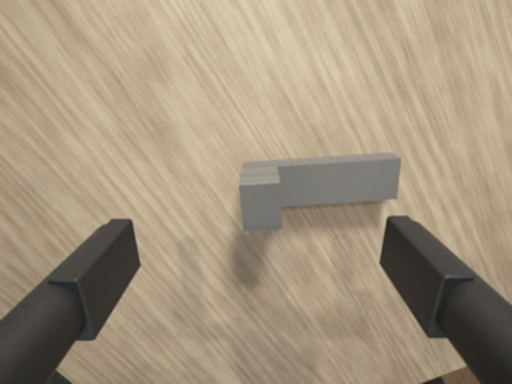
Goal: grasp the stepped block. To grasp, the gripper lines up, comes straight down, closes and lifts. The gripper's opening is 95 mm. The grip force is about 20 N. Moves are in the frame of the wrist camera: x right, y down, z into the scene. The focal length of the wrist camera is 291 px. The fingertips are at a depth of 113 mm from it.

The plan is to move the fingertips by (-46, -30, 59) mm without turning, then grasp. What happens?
A finger hits the stepped block on the way in.

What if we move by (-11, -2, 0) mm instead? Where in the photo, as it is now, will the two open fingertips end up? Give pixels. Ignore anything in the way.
(108, 237) and (353, 235)

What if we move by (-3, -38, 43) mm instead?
(163, 158) and (341, 156)

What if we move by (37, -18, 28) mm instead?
(236, 196) and (433, 194)

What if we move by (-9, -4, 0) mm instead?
(115, 233) and (359, 231)

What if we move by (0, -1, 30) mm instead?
(162, 230) and (355, 228)

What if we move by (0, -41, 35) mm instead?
(165, 150) and (352, 147)

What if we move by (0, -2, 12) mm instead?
(149, 233) and (369, 231)
